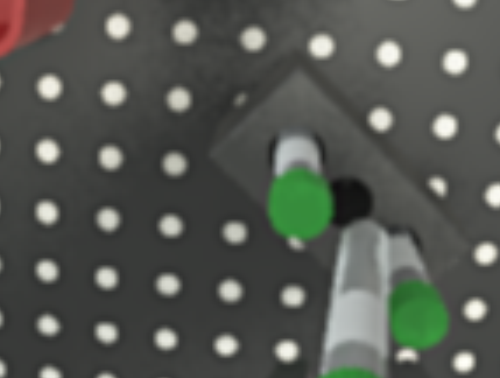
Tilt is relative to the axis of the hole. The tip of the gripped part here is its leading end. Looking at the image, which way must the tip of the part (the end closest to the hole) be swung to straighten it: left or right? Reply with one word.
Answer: left
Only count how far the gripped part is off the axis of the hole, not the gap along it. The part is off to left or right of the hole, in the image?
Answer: Right
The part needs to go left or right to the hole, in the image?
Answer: Left
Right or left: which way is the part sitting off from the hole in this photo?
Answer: right
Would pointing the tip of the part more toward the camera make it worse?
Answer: No
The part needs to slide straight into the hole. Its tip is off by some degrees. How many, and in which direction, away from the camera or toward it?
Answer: 2 degrees, away from the camera.
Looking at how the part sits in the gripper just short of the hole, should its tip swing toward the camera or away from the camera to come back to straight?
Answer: Its tip should swing 2° toward the camera.
